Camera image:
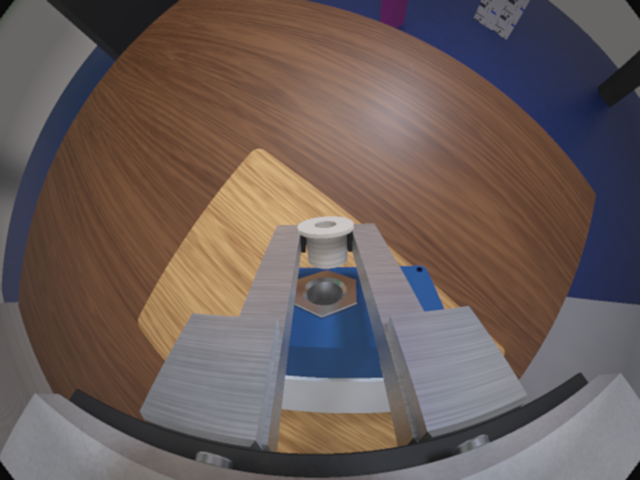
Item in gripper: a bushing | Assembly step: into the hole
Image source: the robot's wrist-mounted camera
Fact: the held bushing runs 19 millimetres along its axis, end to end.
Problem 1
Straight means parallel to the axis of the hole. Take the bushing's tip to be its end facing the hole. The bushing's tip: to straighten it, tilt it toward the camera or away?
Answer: Away, by 6°.
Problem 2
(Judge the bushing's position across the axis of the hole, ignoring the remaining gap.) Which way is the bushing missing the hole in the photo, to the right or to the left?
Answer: It's missing it to the right.
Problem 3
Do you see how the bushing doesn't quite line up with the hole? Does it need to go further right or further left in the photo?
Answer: It needs to go further left.
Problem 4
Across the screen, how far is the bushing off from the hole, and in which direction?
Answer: 2.7 mm to the right
